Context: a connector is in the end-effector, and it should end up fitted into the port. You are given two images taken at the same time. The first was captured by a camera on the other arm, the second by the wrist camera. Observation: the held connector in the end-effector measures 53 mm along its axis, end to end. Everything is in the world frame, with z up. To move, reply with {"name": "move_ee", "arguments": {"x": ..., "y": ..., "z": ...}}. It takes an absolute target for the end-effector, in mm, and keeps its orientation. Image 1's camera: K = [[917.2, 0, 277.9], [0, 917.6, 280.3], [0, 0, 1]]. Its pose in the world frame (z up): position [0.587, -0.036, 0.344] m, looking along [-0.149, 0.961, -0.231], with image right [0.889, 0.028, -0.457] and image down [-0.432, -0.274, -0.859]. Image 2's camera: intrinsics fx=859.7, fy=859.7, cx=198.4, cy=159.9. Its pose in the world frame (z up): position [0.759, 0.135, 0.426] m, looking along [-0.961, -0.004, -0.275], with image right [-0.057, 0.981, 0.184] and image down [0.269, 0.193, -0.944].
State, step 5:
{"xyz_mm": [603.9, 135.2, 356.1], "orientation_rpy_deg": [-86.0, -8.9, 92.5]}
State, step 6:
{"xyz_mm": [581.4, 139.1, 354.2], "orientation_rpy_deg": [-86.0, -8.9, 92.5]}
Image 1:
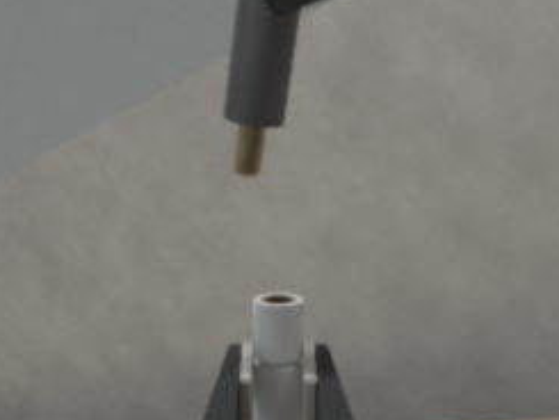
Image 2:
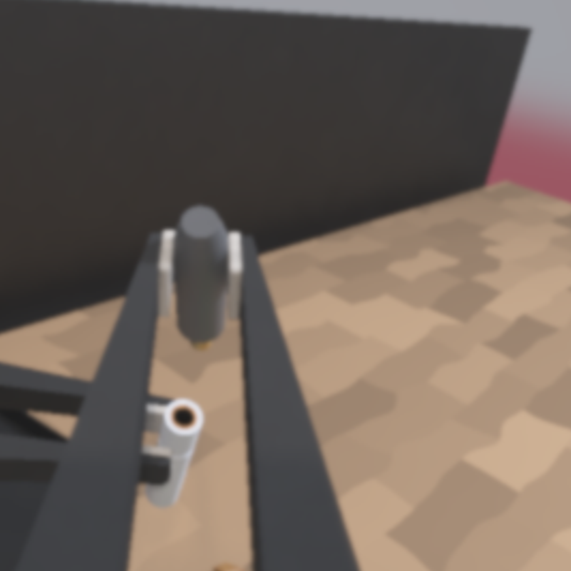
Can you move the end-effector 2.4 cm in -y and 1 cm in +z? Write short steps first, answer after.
Now at [581.4, 139.1, 354.2]
Move by [0.0, -24.0, 10.0]
x: 581.4 + 0.0 = 581.4
y: 139.1 - 24.0 = 115.1
z: 354.2 + 10.0 = 364.2
Answer: {"name": "move_ee", "arguments": {"x": 581.4, "y": 115.1, "z": 364.2}}
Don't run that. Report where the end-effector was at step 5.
[603.9, 135.2, 356.1]
